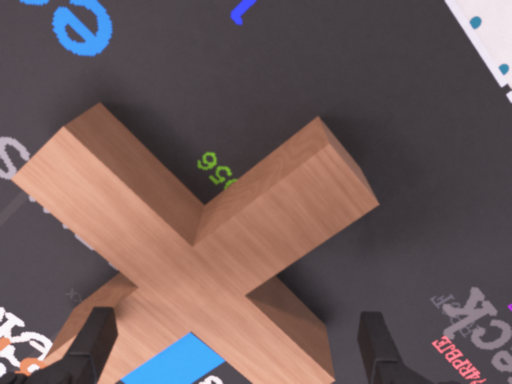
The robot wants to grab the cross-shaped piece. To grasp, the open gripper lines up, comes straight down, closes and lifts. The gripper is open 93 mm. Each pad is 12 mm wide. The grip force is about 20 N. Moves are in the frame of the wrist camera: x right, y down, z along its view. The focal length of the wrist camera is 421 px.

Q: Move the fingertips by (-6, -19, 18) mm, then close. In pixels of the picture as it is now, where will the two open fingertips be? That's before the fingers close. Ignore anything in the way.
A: (116, 264) and (333, 267)

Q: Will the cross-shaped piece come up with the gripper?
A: Yes
